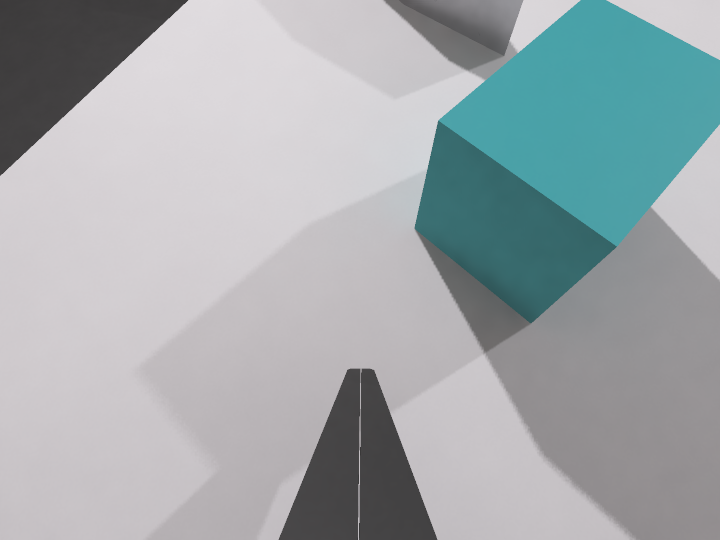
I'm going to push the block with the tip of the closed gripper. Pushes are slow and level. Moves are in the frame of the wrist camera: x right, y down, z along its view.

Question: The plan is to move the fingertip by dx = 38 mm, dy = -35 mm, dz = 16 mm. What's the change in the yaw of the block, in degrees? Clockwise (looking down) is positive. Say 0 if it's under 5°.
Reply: 0

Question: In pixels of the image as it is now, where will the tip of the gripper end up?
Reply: [502, 230]
